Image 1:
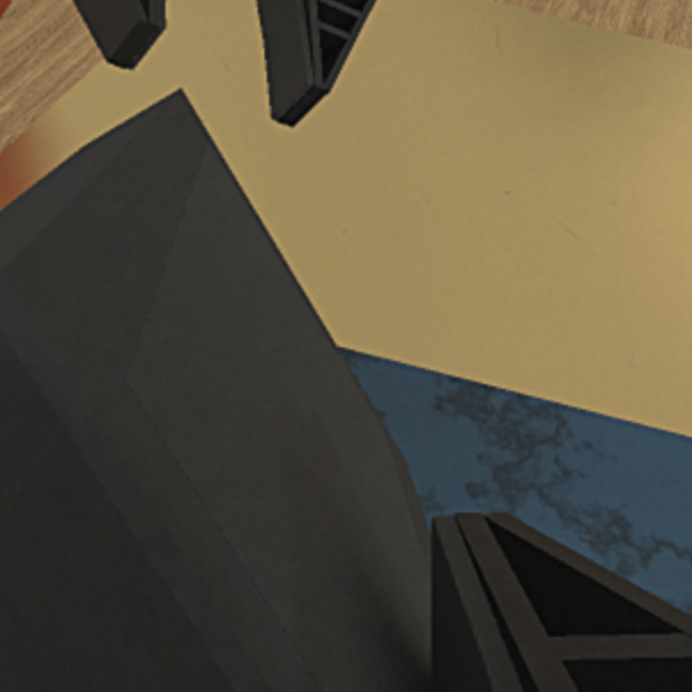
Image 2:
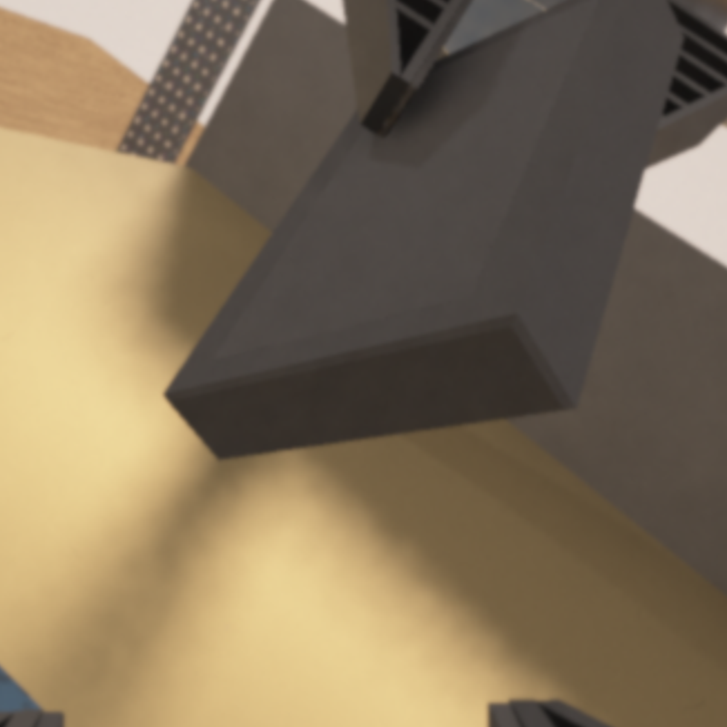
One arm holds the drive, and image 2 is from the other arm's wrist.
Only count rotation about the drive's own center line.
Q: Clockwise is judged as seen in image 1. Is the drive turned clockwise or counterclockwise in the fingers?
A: counterclockwise

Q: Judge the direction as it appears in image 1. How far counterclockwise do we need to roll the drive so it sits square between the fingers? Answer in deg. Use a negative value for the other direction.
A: -29

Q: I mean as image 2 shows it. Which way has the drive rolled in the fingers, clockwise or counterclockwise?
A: clockwise

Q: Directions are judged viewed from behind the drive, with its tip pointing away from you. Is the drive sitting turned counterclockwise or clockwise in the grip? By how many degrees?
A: 29° counterclockwise
